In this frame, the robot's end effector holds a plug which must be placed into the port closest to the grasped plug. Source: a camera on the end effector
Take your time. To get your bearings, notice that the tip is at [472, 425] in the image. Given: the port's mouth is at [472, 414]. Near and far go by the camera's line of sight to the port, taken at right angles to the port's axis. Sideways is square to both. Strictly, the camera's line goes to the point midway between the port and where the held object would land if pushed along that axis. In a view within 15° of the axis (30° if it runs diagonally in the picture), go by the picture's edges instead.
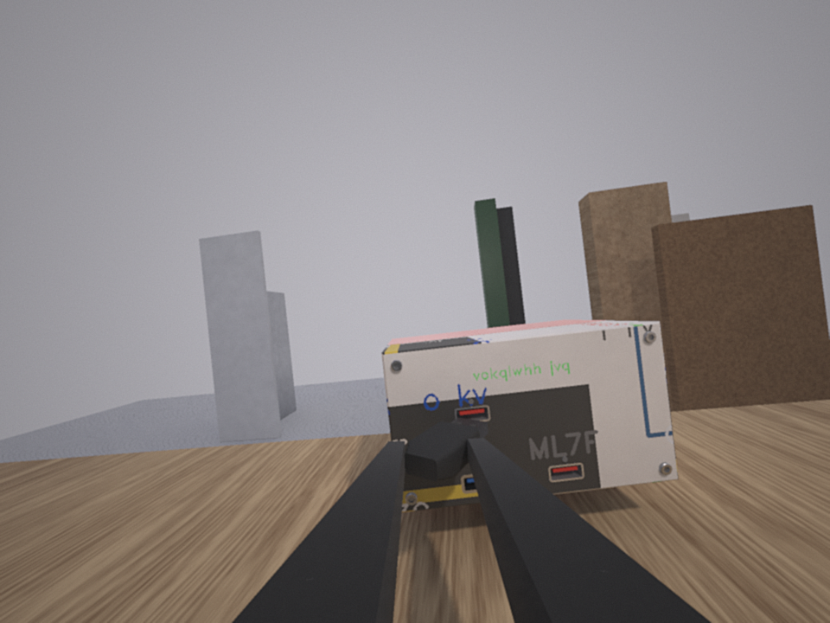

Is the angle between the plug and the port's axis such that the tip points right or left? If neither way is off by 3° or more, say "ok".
Right
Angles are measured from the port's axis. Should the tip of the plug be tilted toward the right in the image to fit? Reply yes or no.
no
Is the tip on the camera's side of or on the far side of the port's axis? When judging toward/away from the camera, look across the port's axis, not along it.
Far side
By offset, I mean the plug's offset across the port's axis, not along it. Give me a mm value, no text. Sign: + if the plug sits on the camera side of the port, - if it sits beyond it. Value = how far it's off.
-1.7
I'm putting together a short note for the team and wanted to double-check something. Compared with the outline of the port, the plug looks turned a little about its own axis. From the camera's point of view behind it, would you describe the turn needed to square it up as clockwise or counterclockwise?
Counterclockwise
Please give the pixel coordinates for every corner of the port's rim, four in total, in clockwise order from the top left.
[456, 410], [487, 406], [488, 419], [457, 422]
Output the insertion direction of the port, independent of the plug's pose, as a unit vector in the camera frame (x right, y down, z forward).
[-0.01, 0.02, 1.00]
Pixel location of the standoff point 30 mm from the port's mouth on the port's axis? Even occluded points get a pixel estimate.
[489, 441]
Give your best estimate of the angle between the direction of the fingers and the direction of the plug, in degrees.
32
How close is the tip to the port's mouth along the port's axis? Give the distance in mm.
5.3 mm
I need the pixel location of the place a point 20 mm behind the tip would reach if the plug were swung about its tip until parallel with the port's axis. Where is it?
[483, 444]
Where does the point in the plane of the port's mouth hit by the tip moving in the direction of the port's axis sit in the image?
[470, 421]
